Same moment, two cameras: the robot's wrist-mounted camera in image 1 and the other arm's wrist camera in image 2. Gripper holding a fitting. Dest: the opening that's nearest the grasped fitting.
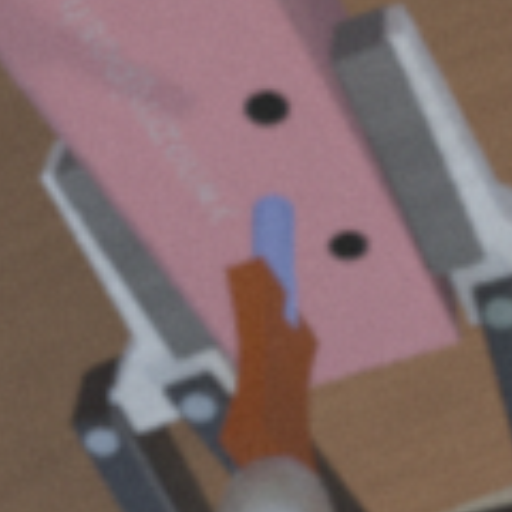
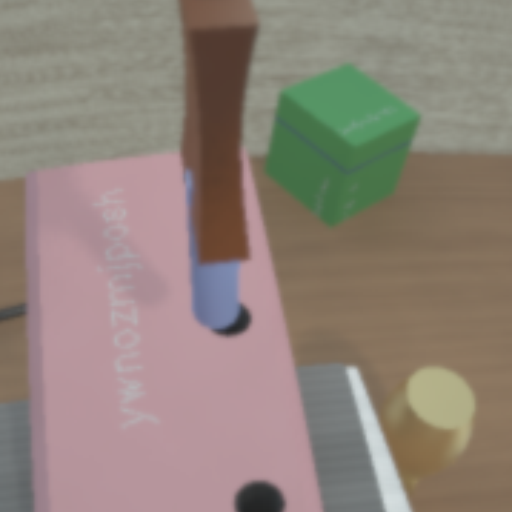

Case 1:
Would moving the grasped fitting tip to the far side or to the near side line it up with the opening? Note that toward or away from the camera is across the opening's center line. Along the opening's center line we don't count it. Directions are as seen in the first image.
Near side
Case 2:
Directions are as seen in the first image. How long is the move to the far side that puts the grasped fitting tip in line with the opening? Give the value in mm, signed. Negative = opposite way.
-6
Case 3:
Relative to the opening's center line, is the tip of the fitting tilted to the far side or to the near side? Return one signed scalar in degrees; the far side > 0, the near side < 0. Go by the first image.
0
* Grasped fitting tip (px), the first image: [273, 209]
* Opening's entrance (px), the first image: [266, 108]
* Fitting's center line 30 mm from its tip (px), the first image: [273, 422]
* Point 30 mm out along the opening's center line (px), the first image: [265, 295]
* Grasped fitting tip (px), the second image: [215, 311]
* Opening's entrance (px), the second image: [228, 318]
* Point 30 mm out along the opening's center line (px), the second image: [229, 101]
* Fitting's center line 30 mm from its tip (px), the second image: [211, 50]
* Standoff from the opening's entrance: 10 mm
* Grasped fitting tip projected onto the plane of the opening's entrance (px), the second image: [216, 366]
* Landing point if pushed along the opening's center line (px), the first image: [273, 155]
